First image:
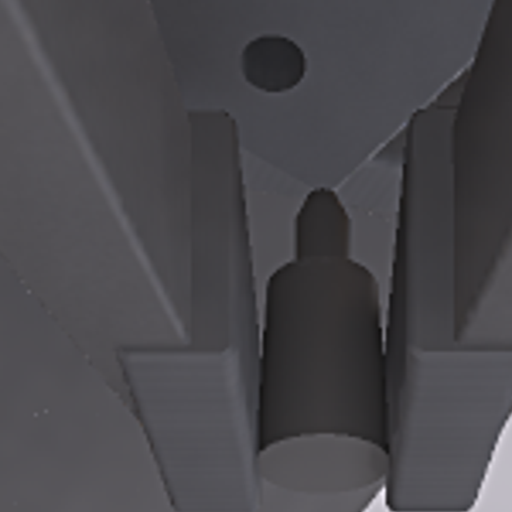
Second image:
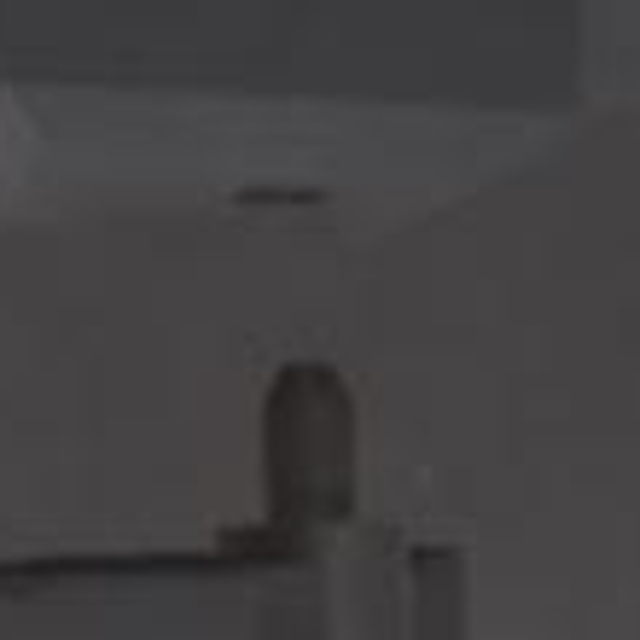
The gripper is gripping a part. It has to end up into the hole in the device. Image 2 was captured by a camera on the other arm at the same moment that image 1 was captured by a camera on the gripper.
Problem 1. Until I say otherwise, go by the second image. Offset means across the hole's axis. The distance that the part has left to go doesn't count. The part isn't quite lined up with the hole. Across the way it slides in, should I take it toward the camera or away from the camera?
away
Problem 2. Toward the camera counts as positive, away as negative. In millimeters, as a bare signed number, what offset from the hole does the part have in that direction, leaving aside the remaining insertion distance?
6.9
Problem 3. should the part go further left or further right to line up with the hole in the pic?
further left
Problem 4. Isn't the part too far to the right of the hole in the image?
Yes
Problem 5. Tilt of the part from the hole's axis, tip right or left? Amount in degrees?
Left, 2°
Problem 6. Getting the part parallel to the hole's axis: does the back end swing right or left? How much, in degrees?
Left, 2°
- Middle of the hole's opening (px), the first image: (273, 64)
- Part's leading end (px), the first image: (322, 199)
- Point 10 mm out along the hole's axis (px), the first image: (273, 151)
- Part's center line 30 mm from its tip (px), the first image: (322, 460)
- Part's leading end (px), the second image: (306, 365)
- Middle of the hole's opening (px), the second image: (283, 196)
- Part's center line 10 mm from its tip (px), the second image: (309, 514)
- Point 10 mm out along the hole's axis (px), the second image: (280, 342)
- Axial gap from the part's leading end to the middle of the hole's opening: 12.1 mm
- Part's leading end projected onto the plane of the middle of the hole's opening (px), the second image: (309, 179)
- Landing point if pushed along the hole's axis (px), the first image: (322, 98)
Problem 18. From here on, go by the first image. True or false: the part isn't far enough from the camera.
False
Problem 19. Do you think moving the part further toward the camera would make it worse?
No
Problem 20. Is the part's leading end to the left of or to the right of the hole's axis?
Right
